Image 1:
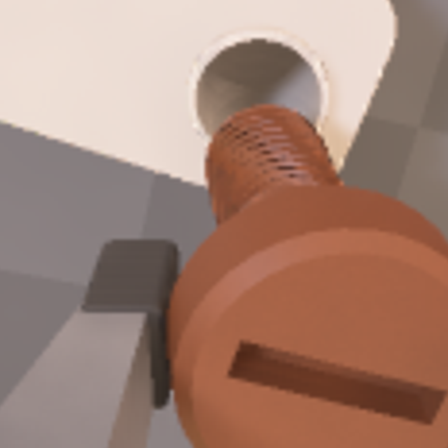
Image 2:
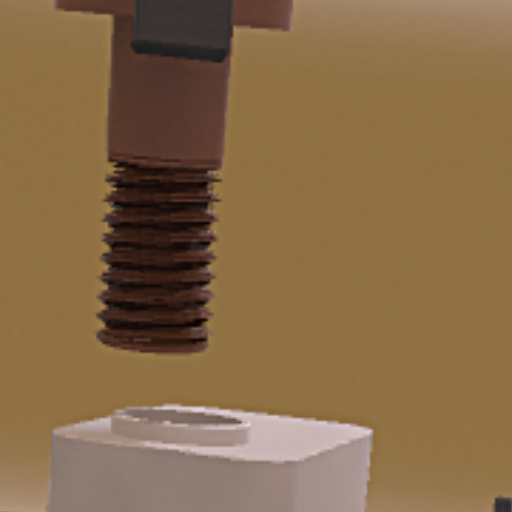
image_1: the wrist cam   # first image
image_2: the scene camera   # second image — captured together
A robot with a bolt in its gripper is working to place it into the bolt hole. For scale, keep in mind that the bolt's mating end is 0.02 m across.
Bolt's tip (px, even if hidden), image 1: [264, 160]
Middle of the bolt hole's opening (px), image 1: [258, 100]
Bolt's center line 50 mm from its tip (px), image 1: [316, 316]
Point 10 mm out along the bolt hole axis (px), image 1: [261, 122]
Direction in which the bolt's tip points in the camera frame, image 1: [-0.17, -0.47, 0.87]
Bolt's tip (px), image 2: [153, 344]
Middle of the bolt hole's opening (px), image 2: [181, 417]
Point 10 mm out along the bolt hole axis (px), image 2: [185, 358]
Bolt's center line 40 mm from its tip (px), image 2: [168, 98]
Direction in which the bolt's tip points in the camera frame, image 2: [-0.09, 0.94, 0.32]
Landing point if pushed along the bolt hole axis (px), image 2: [148, 414]
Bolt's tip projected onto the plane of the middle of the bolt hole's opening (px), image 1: [261, 132]
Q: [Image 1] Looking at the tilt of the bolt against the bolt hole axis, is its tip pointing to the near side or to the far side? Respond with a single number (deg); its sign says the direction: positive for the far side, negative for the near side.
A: -1
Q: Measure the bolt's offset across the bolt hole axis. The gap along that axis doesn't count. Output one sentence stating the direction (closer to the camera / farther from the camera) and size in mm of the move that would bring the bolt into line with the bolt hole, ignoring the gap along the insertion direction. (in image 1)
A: Move it 5.7 mm closer to the camera.
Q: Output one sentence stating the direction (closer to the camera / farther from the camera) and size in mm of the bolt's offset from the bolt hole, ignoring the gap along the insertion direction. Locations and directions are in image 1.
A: The bolt is 5.7 mm farther from the camera.
